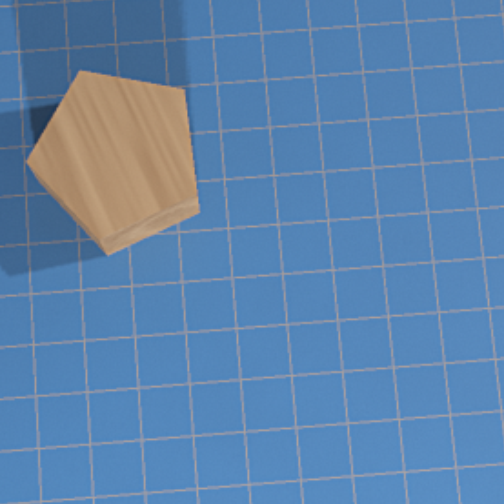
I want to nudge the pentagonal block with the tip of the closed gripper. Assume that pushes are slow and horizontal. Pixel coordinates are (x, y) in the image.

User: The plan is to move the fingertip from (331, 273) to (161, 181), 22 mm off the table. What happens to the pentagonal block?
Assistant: It slides along with almost no turn.
